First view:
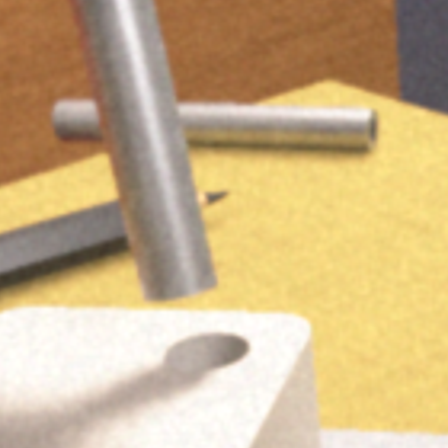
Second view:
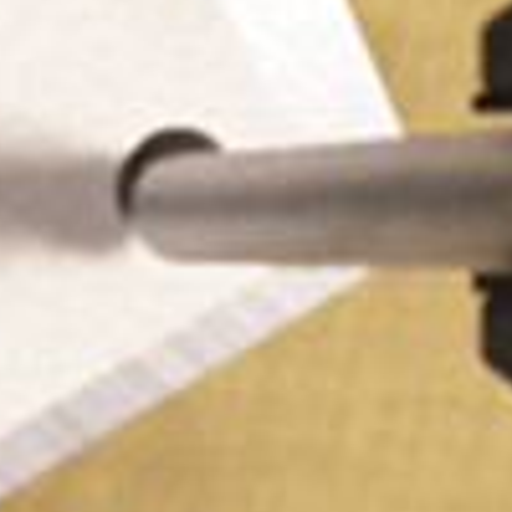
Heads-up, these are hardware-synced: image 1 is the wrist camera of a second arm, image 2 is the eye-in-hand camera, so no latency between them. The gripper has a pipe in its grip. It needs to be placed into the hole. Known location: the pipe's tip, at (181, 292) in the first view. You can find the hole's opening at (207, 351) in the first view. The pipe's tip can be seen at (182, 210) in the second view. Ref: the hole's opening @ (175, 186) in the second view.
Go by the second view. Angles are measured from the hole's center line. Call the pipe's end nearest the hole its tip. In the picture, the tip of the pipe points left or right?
left
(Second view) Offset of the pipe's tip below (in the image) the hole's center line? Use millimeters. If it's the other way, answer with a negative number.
-0.2
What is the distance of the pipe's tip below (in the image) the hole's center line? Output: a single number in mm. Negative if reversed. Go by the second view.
-0.2
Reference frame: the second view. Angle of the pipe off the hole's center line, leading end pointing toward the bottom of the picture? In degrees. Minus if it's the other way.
14
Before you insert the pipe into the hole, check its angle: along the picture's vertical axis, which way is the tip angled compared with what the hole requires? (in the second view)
Down
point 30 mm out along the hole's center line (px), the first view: (175, 119)
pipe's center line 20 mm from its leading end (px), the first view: (141, 127)
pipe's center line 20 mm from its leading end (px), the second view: (292, 206)
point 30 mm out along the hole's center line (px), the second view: (309, 273)
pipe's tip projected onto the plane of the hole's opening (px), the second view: (146, 186)
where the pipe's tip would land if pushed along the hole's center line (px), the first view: (191, 359)
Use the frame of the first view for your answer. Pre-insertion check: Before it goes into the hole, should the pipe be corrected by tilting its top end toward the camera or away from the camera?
Its top end should be tilted 14° toward the camera.
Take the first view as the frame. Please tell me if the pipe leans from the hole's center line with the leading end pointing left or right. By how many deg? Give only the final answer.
right, 5°
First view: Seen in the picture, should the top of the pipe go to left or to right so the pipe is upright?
right
